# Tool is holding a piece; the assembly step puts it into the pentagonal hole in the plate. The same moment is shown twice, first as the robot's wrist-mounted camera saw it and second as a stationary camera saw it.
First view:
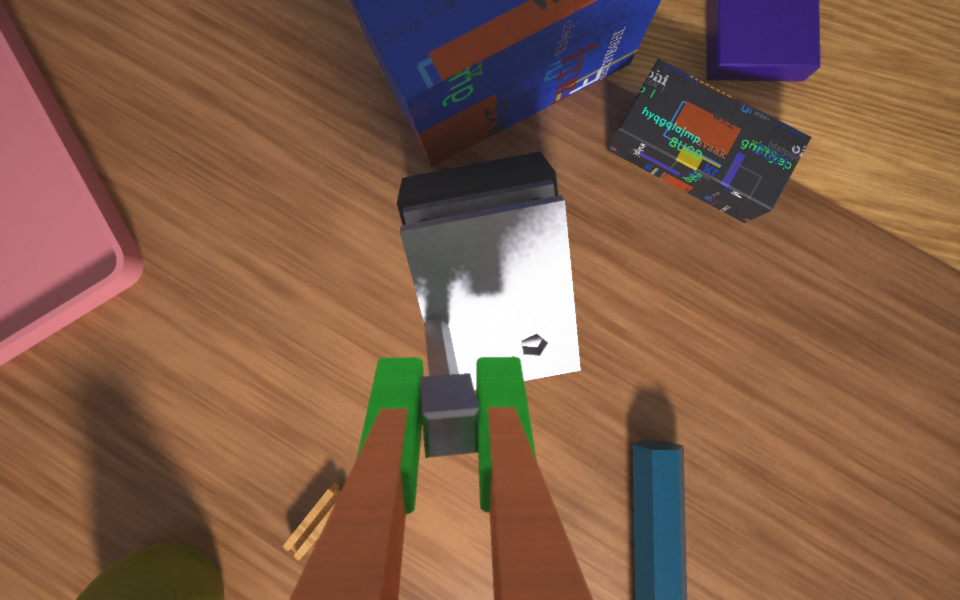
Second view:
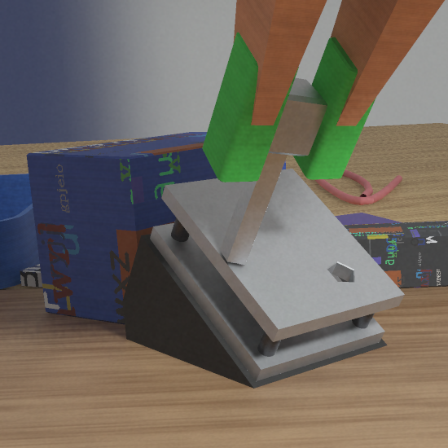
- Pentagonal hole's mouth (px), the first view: [534, 345]
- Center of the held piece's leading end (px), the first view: [435, 328]
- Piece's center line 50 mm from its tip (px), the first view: [452, 436]
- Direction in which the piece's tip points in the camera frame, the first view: [-0.15, -0.40, 0.91]
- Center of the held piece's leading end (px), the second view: [234, 256]
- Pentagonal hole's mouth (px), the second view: [342, 272]
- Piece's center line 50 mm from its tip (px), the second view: [298, 86]
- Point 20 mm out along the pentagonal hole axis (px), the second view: [367, 217]
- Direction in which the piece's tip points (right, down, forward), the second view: [-0.38, 0.78, 0.49]
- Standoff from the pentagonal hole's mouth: 0.6 mm
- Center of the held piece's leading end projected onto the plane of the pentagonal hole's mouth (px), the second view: [233, 258]
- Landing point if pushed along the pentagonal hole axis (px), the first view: [435, 327]

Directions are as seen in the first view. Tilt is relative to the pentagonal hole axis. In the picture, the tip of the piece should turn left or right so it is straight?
right

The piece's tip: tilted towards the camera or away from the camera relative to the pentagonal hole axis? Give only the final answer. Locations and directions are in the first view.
Away

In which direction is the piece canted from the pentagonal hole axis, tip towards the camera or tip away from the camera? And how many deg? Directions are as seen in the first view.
Away, 5.1 degrees

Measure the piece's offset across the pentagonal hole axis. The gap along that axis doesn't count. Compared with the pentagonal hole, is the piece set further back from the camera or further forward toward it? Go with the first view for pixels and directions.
Further forward

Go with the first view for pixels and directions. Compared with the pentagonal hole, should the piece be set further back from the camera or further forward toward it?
Further back

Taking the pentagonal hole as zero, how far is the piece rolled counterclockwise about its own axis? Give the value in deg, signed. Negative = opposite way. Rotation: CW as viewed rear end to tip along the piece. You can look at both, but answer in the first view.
-10.4

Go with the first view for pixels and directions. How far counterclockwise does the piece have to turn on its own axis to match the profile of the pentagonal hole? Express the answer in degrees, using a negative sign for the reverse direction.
10.4
